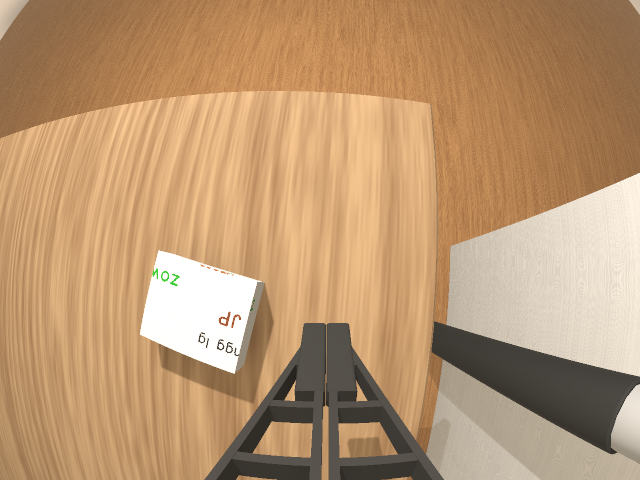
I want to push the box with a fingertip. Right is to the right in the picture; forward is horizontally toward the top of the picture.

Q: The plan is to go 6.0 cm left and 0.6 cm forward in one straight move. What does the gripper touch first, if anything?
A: Nothing
